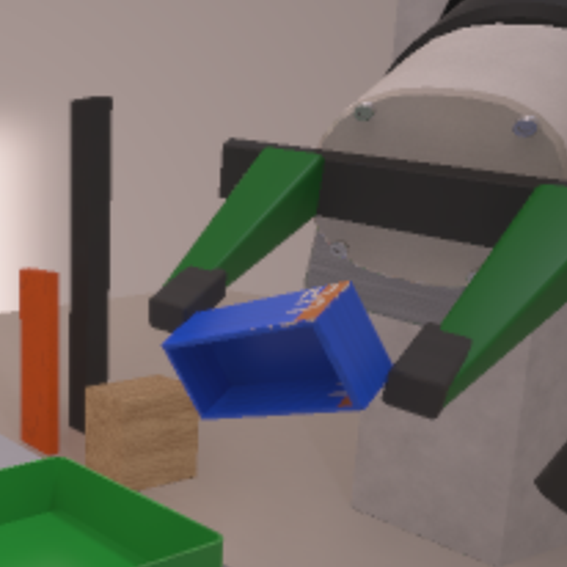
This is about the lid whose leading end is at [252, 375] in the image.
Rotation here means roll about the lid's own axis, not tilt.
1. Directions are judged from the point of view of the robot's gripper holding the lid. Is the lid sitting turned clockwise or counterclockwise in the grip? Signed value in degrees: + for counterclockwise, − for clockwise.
-31

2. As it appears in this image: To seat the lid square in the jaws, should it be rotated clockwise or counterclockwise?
Clockwise
